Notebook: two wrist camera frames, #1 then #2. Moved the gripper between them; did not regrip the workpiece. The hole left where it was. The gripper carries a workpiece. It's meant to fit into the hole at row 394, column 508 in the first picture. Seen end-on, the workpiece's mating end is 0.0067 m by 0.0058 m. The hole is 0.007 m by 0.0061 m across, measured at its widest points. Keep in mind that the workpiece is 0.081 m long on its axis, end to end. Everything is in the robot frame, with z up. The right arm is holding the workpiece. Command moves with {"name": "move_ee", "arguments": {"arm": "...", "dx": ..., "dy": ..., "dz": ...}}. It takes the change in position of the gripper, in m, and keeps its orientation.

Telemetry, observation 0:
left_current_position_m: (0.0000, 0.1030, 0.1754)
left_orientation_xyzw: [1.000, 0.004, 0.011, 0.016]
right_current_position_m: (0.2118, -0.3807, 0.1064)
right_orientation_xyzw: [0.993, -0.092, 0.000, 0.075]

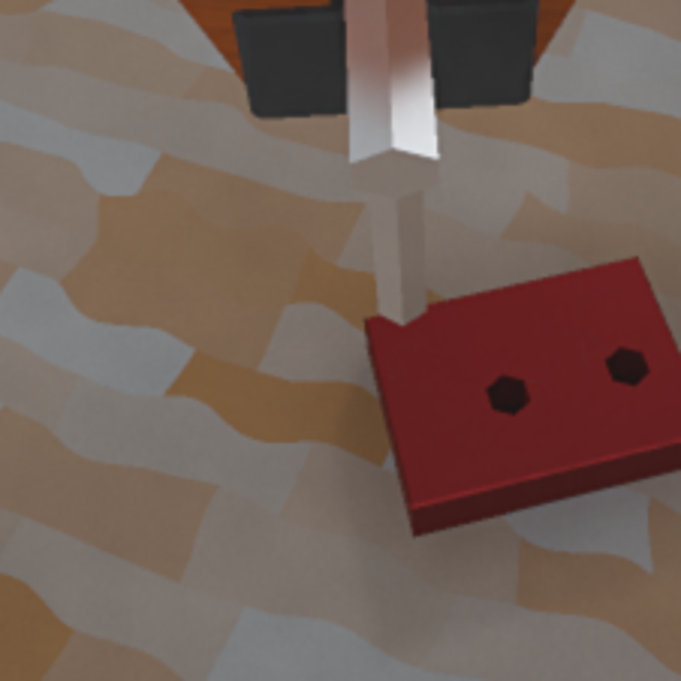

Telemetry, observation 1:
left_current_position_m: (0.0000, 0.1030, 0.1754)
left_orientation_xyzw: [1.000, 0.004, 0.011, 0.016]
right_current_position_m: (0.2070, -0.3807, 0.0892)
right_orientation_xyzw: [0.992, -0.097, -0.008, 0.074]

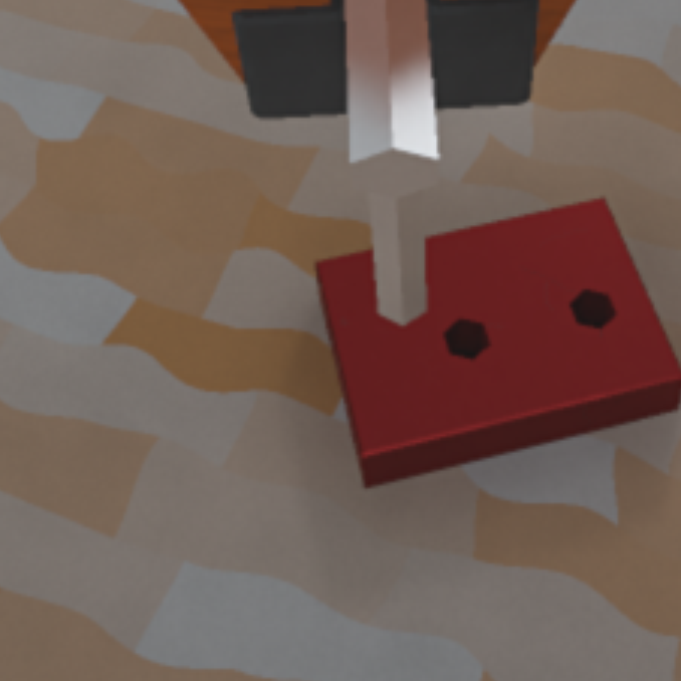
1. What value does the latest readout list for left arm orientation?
[1.000, 0.004, 0.011, 0.016]
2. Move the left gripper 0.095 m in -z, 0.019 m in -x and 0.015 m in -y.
{"name": "move_ee", "arguments": {"arm": "left", "dx": -0.0190, "dy": -0.0150, "dz": -0.0950}}
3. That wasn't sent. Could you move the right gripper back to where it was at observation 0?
{"name": "move_ee", "arguments": {"arm": "right", "dx": 0.0048, "dy": 0.0000, "dz": 0.0172}}
